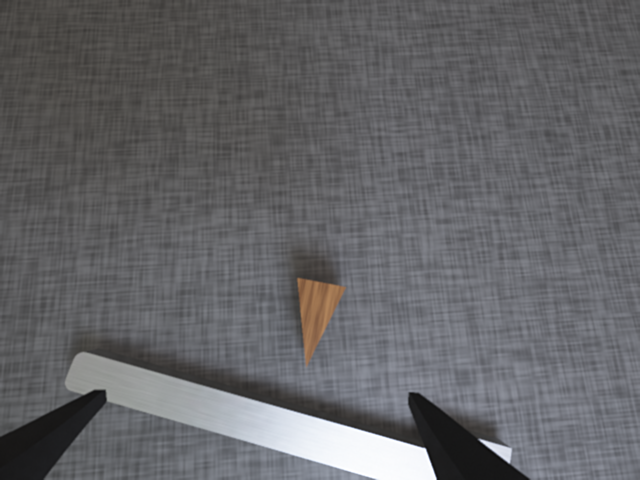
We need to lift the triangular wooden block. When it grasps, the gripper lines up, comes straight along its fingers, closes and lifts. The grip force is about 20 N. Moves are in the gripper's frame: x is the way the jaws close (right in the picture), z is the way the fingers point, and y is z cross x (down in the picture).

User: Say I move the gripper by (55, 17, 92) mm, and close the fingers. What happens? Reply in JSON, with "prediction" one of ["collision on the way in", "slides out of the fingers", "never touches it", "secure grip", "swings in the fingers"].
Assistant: {"prediction": "secure grip"}

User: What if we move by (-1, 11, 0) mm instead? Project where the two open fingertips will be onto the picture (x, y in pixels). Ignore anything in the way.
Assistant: (105, 422) and (402, 424)

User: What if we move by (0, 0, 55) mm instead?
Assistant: (175, 325) and (376, 328)

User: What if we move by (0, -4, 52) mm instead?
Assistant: (173, 321) and (378, 325)

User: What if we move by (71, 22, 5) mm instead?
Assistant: (307, 439) and (575, 440)

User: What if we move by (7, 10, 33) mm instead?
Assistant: (170, 367) and (398, 369)

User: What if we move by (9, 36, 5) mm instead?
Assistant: (145, 472) and (419, 472)

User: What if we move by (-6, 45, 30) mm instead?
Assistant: (143, 437) and (368, 438)
